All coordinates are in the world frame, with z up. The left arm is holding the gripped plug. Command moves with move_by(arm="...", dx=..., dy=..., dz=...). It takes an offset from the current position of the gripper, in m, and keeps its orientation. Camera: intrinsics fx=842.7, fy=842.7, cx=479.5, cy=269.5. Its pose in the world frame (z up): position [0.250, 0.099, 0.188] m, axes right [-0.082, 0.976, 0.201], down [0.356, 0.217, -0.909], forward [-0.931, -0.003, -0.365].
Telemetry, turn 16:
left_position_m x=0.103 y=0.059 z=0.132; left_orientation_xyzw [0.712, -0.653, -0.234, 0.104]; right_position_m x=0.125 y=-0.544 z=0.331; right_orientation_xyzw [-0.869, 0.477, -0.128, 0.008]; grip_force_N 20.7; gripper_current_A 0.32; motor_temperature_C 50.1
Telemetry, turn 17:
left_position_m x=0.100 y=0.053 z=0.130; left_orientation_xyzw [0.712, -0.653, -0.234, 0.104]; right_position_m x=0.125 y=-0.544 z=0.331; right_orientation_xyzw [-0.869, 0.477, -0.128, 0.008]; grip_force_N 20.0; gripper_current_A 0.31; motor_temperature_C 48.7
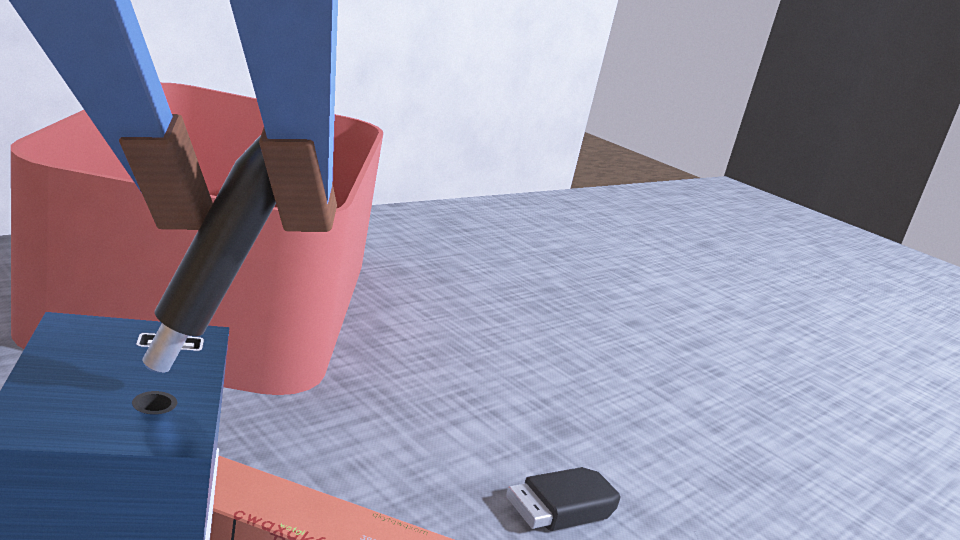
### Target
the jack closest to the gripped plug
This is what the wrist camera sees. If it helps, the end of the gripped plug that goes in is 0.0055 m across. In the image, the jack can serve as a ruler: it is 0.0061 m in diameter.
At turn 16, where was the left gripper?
x=0.103 y=0.059 z=0.132
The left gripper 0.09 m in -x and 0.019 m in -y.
move_by(arm="left", dx=-0.090, dy=-0.019, dz=0.000)
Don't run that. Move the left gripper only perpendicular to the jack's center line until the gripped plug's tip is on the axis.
move_by(arm="left", dx=0.004, dy=0.002, dz=0.000)
